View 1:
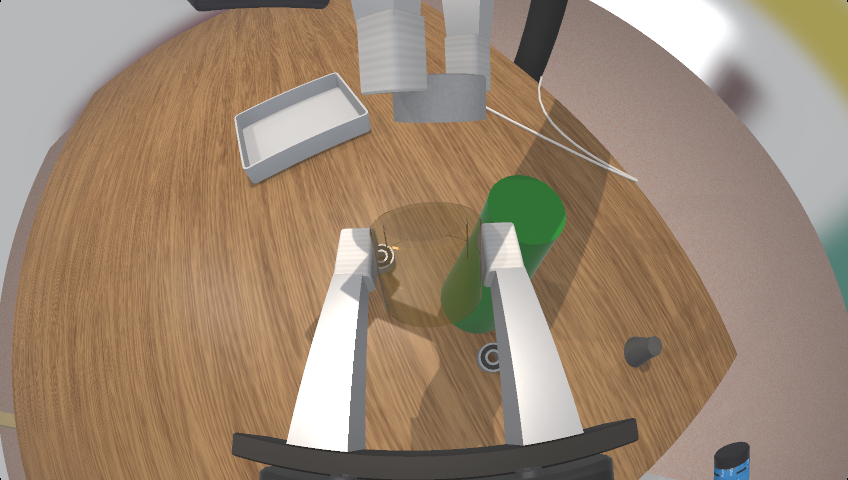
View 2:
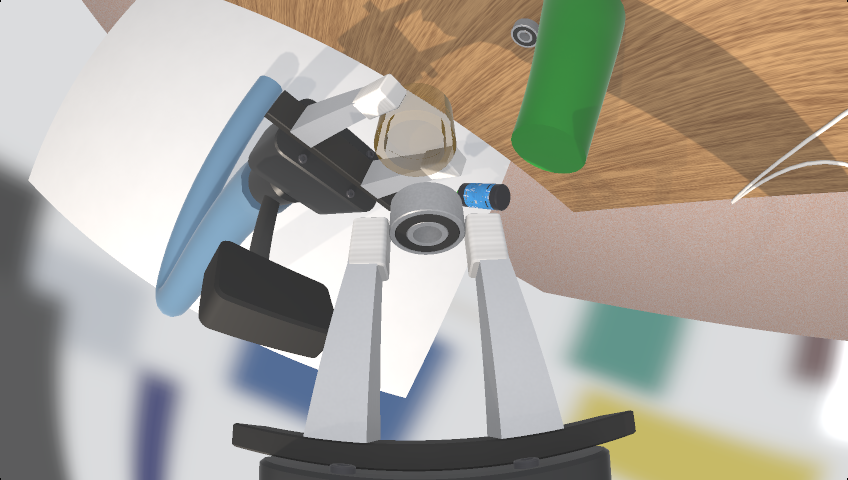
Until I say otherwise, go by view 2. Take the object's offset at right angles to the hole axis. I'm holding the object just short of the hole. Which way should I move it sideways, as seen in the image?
Left.
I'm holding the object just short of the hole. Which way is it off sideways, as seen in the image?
Right.
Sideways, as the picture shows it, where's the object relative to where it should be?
Too far right
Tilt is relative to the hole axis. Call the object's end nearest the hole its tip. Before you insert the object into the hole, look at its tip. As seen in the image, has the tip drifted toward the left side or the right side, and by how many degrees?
The left side, 2 degrees
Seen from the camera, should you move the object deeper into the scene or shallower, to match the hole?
Shallower
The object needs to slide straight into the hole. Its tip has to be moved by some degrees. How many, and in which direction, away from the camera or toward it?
2 degrees, away from the camera.
